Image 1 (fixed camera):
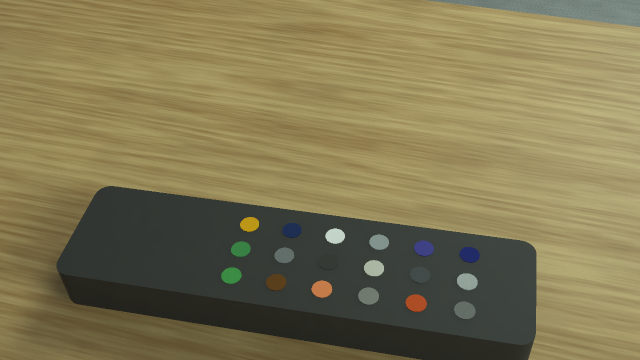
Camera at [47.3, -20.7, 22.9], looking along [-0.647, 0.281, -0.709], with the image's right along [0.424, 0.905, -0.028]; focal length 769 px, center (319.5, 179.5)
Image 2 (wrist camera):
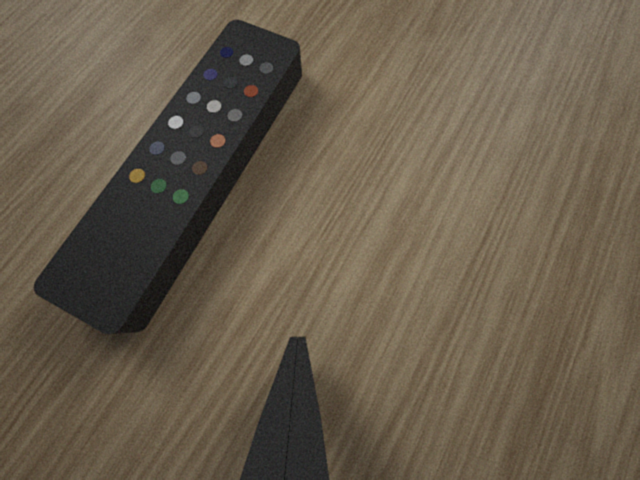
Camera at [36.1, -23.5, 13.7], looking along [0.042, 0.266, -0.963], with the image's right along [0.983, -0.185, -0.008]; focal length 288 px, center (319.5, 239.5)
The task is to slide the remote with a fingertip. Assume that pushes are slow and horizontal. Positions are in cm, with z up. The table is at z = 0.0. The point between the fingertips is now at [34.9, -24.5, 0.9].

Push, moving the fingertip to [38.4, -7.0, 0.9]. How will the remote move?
It slides along with almost no turn.
